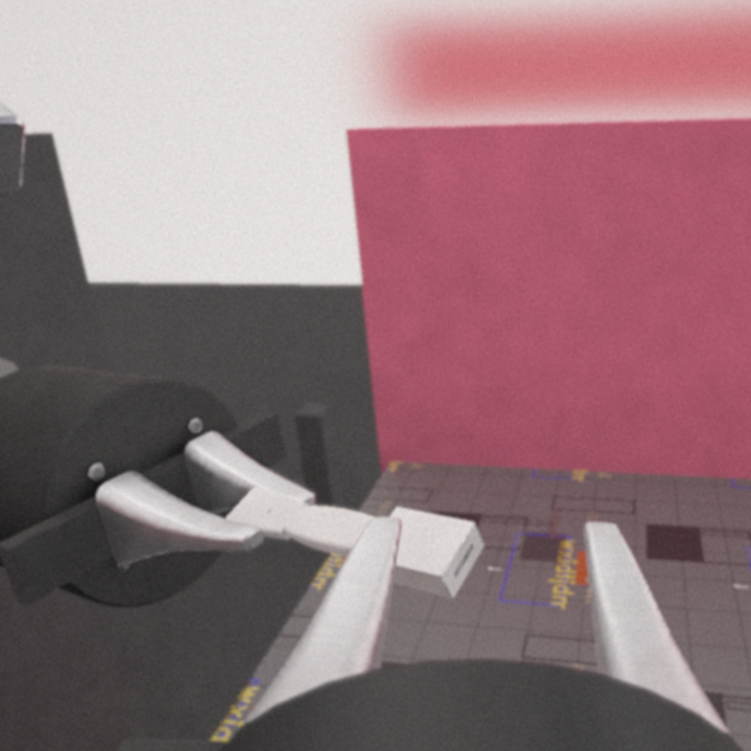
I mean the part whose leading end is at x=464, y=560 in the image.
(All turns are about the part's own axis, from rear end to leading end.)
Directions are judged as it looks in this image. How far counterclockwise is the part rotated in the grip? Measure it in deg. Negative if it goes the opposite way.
19

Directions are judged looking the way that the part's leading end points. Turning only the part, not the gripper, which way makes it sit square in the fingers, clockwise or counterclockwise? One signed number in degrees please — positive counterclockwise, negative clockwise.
19

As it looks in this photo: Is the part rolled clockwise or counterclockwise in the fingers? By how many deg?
counterclockwise, 19°
